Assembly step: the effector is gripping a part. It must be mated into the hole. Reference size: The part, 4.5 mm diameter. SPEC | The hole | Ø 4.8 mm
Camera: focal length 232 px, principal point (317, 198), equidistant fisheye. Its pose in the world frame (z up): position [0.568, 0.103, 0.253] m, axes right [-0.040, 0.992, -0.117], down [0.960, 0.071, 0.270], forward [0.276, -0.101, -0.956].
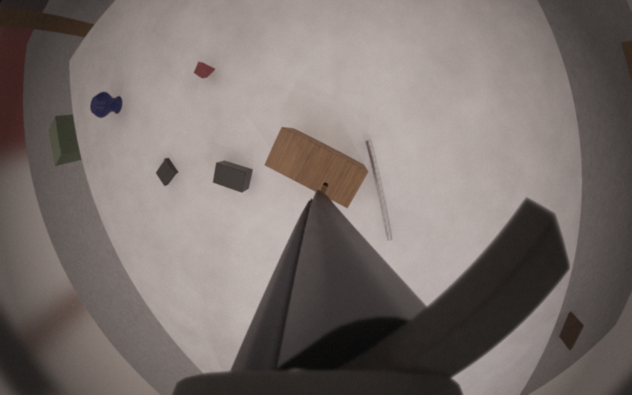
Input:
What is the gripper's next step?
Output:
It's lined up and straight, so guide it straight in.
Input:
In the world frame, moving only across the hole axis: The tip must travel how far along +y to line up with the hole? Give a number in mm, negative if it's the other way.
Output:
0.0
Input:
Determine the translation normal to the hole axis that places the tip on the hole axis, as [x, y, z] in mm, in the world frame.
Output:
[0.0, 0.0, 0.0]
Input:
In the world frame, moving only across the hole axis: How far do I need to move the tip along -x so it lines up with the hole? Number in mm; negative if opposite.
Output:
0.0
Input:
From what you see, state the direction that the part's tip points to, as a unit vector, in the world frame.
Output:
[0.00, 0.01, -1.00]
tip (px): (324, 188)
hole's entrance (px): (325, 185)
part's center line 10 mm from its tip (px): (323, 191)
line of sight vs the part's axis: 14 degrees
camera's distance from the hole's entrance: 19.7 cm
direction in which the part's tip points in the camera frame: [0.13, -0.27, 0.96]
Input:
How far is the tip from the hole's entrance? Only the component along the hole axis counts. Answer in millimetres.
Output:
Can't tell exactly from nearly end-on: about 0 to 19 mm. A look from the side would settle it.
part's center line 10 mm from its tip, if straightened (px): (323, 191)
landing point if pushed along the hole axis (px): (325, 185)
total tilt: 1 degree
